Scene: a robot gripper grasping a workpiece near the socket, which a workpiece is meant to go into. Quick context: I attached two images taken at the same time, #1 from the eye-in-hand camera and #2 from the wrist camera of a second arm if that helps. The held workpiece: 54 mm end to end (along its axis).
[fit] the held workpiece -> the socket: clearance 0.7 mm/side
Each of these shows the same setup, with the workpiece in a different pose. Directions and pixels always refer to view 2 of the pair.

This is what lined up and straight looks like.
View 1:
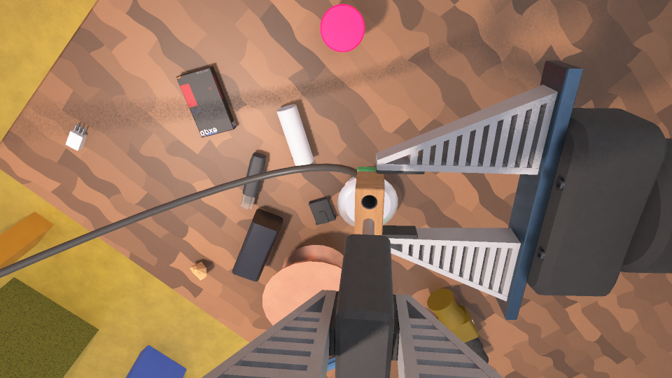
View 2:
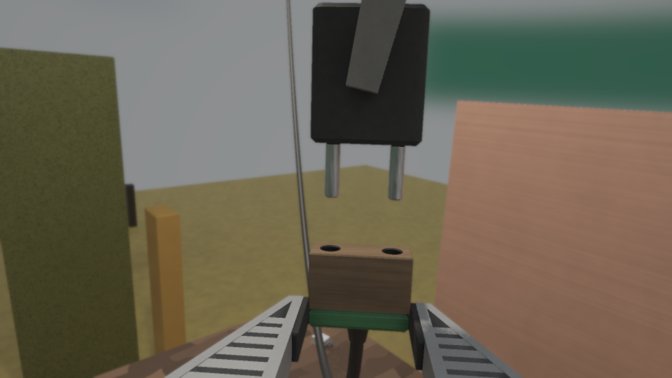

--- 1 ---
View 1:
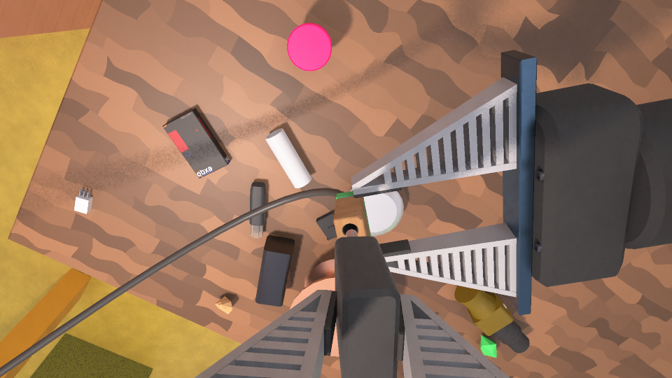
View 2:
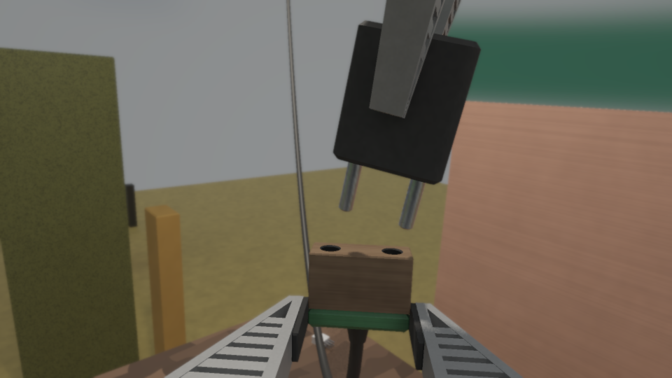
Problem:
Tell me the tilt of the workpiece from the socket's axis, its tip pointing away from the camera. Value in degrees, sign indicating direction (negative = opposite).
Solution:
9
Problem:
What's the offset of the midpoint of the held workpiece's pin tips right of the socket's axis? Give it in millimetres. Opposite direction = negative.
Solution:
3.7
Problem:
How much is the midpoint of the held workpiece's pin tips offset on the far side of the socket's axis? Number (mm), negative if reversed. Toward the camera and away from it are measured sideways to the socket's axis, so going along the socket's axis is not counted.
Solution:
0.5
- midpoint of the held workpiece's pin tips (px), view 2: x=374, y=218

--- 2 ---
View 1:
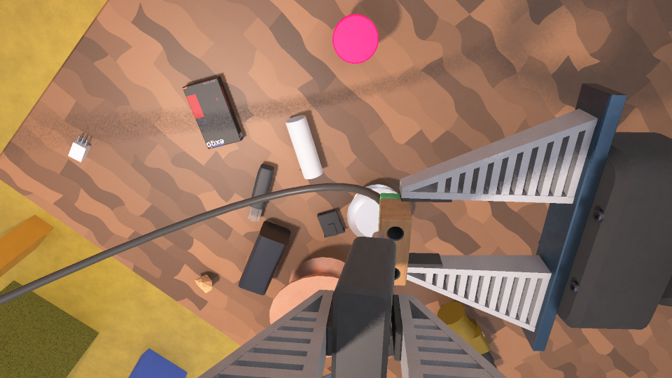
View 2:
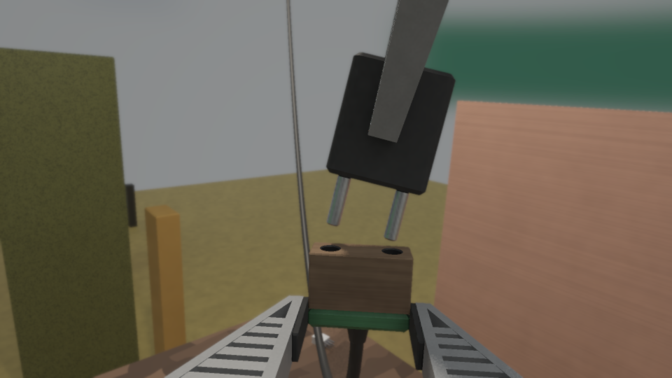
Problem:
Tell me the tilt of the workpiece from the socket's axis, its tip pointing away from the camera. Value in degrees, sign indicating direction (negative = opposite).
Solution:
-5
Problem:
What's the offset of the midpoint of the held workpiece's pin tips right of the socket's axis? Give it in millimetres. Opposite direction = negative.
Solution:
-0.2
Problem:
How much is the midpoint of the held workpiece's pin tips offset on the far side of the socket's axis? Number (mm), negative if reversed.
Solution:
6.6
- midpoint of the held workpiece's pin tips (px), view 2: x=361, y=232
